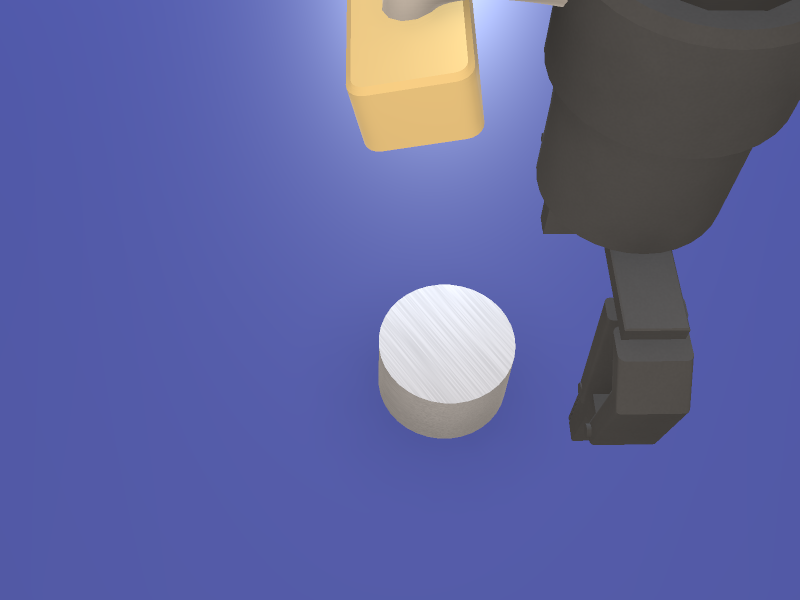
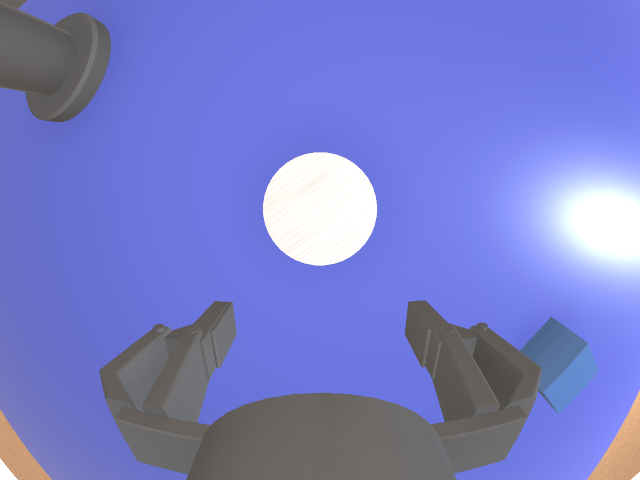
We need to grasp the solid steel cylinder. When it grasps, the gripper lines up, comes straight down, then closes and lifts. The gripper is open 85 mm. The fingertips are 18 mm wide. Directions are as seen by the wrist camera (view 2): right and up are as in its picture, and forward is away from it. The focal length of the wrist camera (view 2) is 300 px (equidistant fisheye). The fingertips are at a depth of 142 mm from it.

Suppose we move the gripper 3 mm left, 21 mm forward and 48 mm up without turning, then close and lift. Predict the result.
It's held firmly, and lifts cleanly.

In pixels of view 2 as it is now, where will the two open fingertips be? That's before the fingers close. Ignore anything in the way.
(239, 223) and (393, 223)

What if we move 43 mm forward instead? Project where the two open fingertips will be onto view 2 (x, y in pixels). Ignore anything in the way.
(253, 301) and (387, 301)

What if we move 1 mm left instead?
(233, 318) and (404, 318)

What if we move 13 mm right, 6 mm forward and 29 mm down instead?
(265, 369) and (422, 365)
